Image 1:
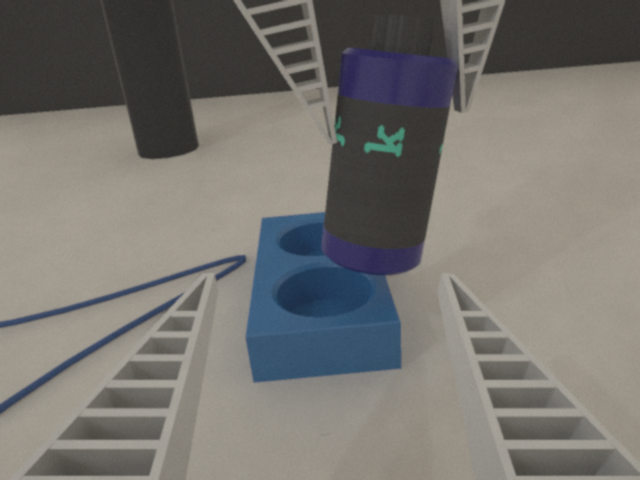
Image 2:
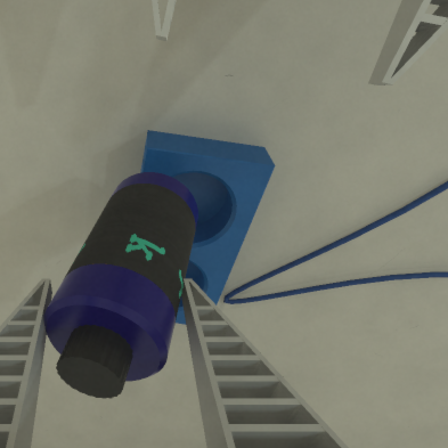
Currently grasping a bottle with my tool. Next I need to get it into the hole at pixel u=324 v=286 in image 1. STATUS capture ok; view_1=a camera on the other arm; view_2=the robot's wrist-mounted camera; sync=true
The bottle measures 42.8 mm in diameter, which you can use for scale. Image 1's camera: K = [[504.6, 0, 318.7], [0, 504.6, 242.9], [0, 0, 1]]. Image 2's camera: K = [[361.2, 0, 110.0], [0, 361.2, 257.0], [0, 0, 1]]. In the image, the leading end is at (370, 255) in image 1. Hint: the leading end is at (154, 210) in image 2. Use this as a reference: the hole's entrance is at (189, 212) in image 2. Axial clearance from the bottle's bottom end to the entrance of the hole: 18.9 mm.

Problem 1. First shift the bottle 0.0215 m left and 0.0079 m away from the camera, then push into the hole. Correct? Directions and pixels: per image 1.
No. Swing the bottle's tail end 10 deg left and 5 deg towards the camera, pivoting on its leading end. Then make that move, and guide it straight in.
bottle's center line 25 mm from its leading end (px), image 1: (378, 200)
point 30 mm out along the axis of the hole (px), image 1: (318, 228)
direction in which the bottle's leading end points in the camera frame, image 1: [-0.10, 0.92, 0.37]
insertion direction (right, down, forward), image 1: [0.08, 0.89, 0.44]
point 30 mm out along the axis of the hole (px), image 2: (193, 245)
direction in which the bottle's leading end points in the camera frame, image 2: [0.30, -0.63, 0.71]
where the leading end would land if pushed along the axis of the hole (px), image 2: (154, 191)
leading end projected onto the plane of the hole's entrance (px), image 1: (371, 293)
